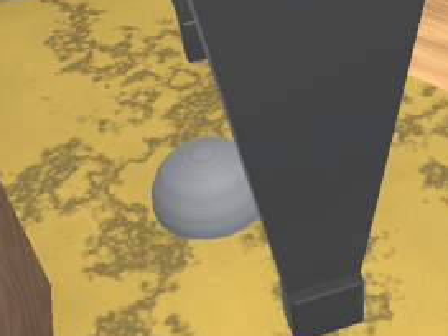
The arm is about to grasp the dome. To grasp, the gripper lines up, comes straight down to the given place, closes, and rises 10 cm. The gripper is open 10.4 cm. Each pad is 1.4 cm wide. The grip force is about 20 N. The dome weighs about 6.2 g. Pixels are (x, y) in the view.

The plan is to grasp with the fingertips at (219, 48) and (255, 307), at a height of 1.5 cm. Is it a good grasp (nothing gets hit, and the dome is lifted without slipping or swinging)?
No
